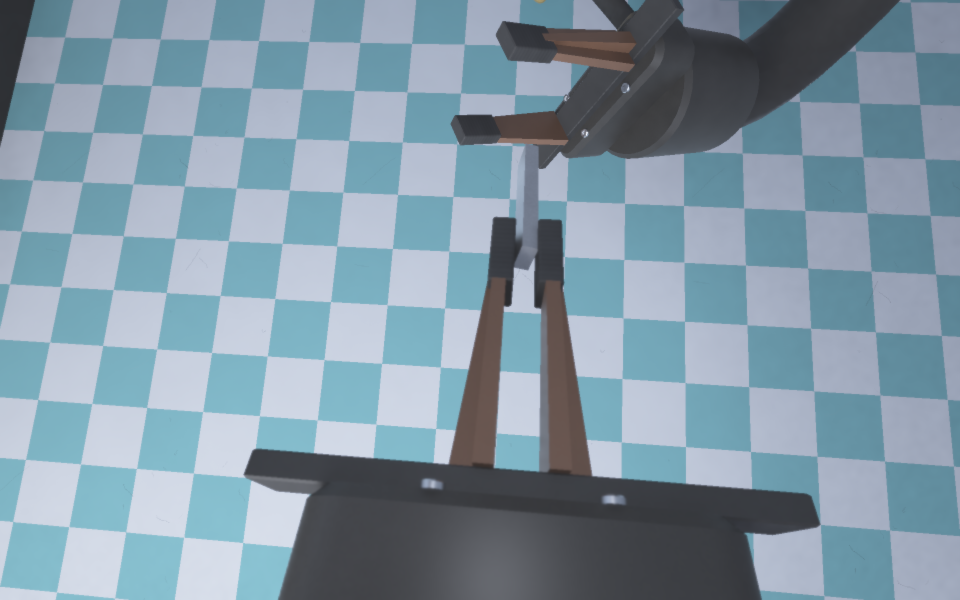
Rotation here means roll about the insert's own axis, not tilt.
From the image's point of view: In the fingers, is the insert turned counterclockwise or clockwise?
Clockwise
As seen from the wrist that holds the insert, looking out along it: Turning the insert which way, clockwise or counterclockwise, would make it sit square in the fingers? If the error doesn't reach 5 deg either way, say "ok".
Counterclockwise
